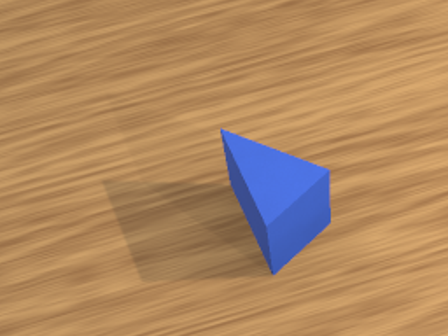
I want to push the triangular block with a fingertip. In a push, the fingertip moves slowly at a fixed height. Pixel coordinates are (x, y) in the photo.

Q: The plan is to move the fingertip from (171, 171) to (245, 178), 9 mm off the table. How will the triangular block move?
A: It slides, and turns clockwise by about 35° (seen from above).
